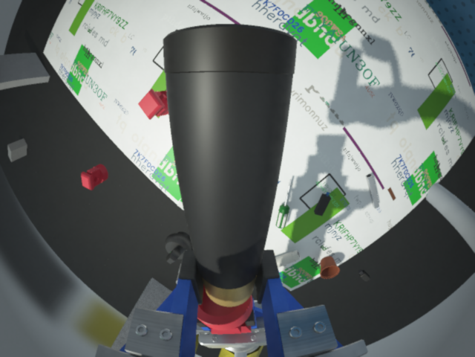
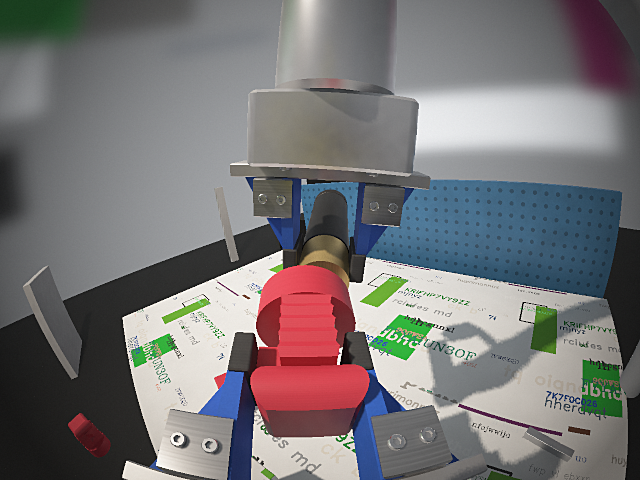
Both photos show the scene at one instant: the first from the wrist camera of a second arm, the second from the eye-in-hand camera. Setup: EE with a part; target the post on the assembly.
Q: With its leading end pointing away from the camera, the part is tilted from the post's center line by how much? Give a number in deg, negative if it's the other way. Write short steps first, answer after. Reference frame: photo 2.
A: If it were straight, the part would be seen about 43° from end-on
It's seen about 42° from end-on
Its tail end leans 43 - 42 = 1° towards the camera, so its leading end points away from the camera
Answer: 1

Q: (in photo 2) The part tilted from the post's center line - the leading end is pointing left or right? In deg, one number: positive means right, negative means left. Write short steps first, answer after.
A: Leading end at (305, 301)
50 mm back along its center line: (310, 415)
If it were straight, that would be at (285, 414)
The difference has a component of 25.0 px right
At about 3.55 px/mm, that's 25.0 / 3.55 = 7.0 mm
Its tail end leans asin(7.0 / 50) = 8° that way, so its leading end points left
Answer: -8

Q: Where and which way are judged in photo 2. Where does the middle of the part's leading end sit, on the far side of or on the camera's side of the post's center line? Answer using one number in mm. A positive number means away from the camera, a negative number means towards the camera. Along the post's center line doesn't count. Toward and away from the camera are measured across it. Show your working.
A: Photo 2: leading end at (305, 301), post at (322, 283)
Photo 1: leading end at (218, 295), post at (229, 284)
Let g be the gap along the axis, d the offset away from photo 2's camera, and s the offset to the right in photo 2
s ≈ -6.2 mm
In photo 2 it looks 8.2 mm out along the axis: 0.62 g + 0.78 d + 0.03 s = 8.2
In photo 1 it looks 6.5 mm out along the axis: 0.4 g - 0.91 d - 0.07 s = 6.5
Solving: g = 14.1 mm, d = -0.5 mm
Answer: -0.5

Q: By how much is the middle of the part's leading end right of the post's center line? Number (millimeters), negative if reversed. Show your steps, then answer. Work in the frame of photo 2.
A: Leading end at (305, 301), post at (322, 283)
Gap along the axis ≈ 14.0 mm
Pushed straight on, it lands at (308, 280)
Its miss has a component of 13.5 px left
Scale that way ≈ 2.19 px/mm
Offset = 13.5 / 2.19 = 6.2 mm
Answer: -6.2

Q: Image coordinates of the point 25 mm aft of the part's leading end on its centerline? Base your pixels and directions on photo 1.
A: (226, 307)

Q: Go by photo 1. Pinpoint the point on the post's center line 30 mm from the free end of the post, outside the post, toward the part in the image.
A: (229, 302)

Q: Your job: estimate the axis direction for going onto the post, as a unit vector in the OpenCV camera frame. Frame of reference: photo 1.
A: [0.03, -0.82, -0.57]

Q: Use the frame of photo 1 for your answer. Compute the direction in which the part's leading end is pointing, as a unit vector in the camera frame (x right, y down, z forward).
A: [-0.11, -0.82, -0.56]

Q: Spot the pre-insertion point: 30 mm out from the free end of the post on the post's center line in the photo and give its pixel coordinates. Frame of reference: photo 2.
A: (316, 333)

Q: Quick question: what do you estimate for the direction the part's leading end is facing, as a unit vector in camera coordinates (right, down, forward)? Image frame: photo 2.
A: [-0.07, -0.48, 0.88]

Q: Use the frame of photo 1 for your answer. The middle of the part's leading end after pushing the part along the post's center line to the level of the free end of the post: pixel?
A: (217, 286)
